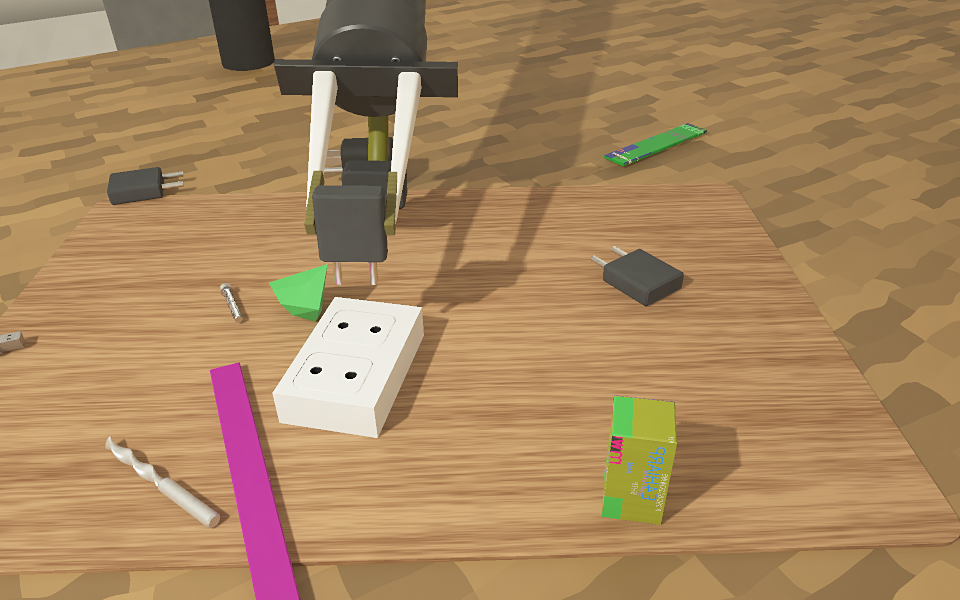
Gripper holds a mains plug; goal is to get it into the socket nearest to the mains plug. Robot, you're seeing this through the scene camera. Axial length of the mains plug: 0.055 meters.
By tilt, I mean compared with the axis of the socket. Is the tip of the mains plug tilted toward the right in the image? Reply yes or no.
no

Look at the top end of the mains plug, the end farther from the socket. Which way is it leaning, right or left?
Right

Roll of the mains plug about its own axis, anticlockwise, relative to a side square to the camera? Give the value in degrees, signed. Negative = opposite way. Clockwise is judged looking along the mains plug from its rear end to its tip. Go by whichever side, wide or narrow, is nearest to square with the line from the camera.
-10

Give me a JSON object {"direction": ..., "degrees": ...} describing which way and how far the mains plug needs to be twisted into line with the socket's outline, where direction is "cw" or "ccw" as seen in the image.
{"direction": "cw", "degrees": 13}

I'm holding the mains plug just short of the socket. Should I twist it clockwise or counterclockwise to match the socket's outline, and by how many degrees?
Clockwise, 13 degrees.

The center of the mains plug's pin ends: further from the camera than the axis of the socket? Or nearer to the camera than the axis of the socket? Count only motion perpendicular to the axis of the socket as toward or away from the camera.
Further

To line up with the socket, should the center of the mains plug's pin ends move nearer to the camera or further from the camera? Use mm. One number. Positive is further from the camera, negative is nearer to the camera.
-3.4
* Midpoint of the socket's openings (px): [359, 327]
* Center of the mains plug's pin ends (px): [356, 283]
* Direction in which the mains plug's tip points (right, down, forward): [-0.02, 0.82, 0.57]
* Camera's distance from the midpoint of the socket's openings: 41.7 cm
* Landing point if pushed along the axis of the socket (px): [361, 323]
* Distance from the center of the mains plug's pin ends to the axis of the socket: 3.8 mm
